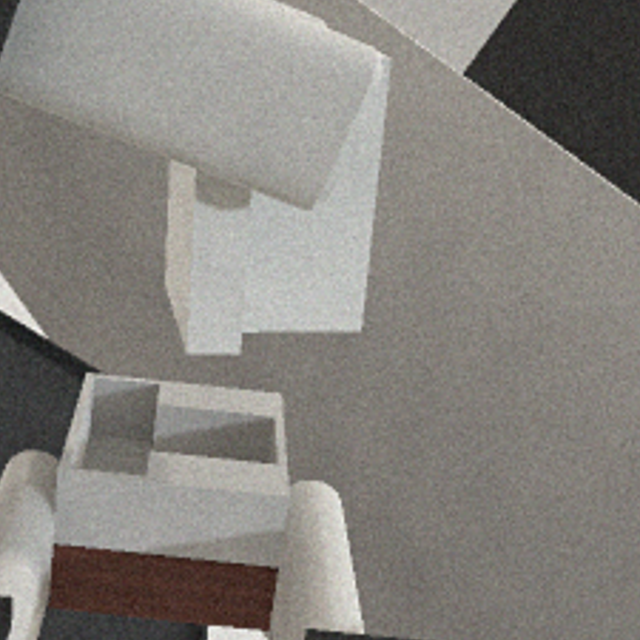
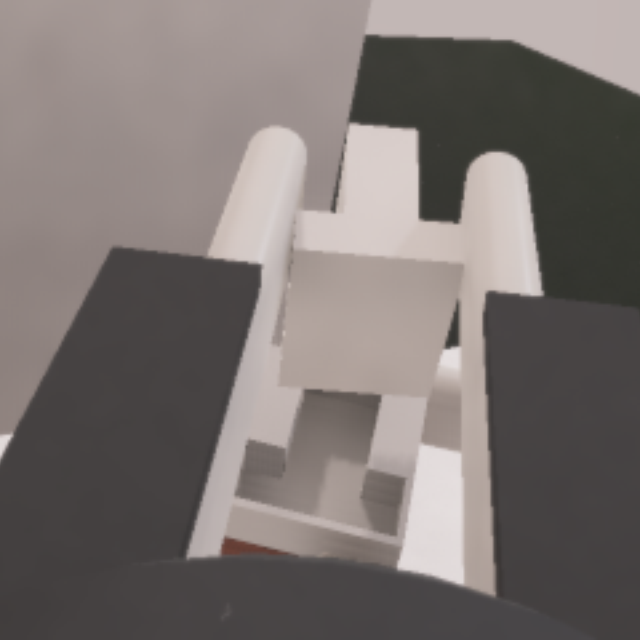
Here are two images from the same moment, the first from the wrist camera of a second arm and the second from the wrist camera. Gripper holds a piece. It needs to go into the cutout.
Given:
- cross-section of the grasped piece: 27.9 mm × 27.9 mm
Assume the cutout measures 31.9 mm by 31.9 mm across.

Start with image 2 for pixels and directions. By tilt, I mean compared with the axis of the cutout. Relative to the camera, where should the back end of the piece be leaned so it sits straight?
Away from the camera
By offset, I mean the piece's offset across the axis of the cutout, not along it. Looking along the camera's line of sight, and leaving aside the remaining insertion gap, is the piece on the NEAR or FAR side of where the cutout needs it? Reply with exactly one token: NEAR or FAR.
FAR
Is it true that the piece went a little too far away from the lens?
Yes
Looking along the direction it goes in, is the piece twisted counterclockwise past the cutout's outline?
Yes.
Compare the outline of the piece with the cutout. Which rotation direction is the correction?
Clockwise
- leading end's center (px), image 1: (263, 316)
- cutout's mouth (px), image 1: (179, 429)
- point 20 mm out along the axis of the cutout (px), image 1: (191, 316)
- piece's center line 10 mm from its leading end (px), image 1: (268, 255)
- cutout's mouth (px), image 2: (331, 438)
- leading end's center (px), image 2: (356, 325)
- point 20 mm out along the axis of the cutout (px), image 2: (342, 379)
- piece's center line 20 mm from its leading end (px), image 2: (368, 263)
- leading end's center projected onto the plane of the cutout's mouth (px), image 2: (344, 389)
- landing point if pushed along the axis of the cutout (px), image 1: (247, 437)
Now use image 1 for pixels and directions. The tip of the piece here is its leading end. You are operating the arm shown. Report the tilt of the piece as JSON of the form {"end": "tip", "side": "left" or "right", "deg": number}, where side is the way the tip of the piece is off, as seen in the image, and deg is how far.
{"end": "tip", "side": "right", "deg": 3}
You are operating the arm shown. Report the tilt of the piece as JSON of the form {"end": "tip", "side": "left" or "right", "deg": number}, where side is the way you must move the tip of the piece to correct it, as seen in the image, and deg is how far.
{"end": "tip", "side": "left", "deg": 3}
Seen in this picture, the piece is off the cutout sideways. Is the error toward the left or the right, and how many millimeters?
Toward the right, 11.3 mm
